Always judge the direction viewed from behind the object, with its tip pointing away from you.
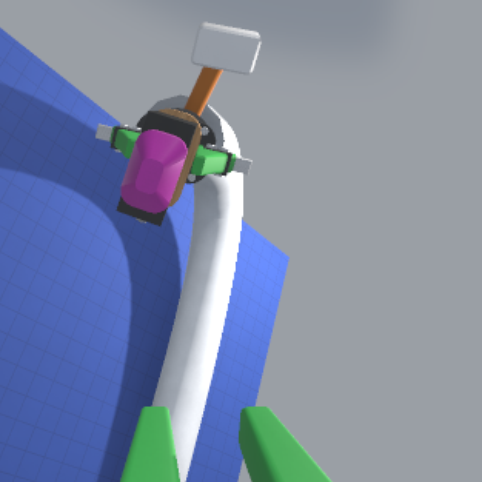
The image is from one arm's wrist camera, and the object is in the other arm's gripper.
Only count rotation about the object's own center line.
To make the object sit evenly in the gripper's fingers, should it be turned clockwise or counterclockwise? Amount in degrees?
Clockwise, 4.8°
